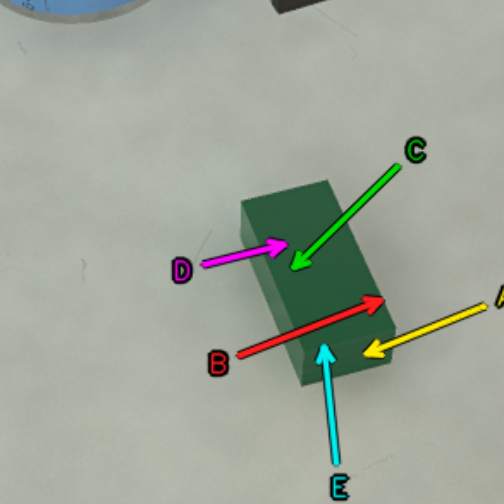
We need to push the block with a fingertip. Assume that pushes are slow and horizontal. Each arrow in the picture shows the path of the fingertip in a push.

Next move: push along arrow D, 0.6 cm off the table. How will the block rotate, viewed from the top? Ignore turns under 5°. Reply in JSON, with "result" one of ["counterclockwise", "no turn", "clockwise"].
{"result": "clockwise"}

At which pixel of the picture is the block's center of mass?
(314, 280)

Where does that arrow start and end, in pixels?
From (204, 264) to (283, 244)
